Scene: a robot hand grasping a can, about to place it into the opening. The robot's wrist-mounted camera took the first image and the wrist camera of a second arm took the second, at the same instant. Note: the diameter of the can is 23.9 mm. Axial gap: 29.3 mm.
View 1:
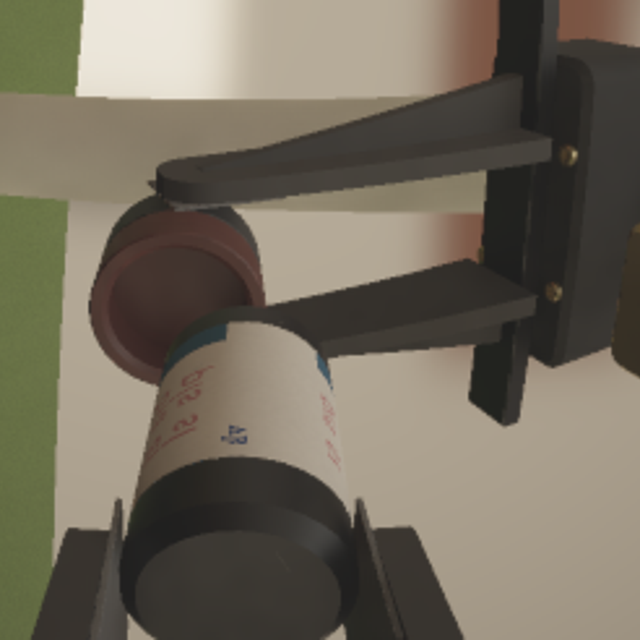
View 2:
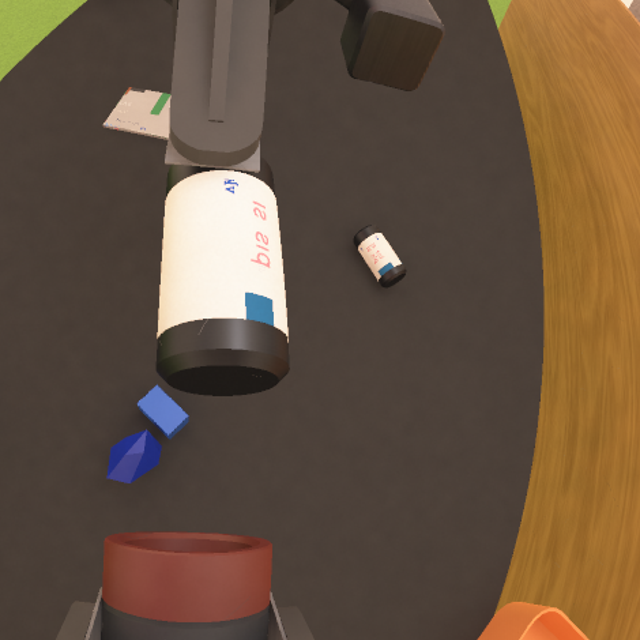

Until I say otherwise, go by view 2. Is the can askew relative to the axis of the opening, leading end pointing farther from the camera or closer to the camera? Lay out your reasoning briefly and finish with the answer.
If it were straight, the can would be seen about 103° from end-on
It's seen about 106° from end-on
Its rear end leans 106 - 103 = 3° farther from the camera, so its leading end points closer to the camera
Answer: closer

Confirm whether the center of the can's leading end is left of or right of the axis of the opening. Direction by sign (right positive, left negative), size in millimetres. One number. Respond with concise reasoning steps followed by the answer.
Leading end at [222, 382], opening at [188, 540]
Gap along the axis ≈ 29.3 mm
Pushed straight in, it lands at [218, 549]
Its miss has a component of 30.4 px right
Scale that way ≈ 5.57 px/mm
Offset = 30.4 / 5.57 = 5.5 mm
Answer: 5.5

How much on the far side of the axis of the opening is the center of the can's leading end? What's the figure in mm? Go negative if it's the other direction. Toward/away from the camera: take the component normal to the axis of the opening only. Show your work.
View 2: leading end at [222, 382], opening at [188, 540]
View 1: leading end at [246, 372], opening at [177, 314]
Let g be the gap along the axis, d the offset away from view 2's camera, and s the offset to the right in view 2
s ≈ 5.4 mm
In view 2 it looks 27.6 mm out along the axis: 0.99 g + 0.13 d = 27.6
In view 1 it looks 10.7 mm across the axis (right is positive): -1.0 d - 0.02 s = 10.7
Solving: g = 29.3 mm, d = -10.8 mm
Answer: -10.8
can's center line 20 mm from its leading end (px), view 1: [243, 449]
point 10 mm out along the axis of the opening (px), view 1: [175, 340]
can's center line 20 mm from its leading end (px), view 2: [222, 282]
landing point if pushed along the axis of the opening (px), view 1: [240, 291]
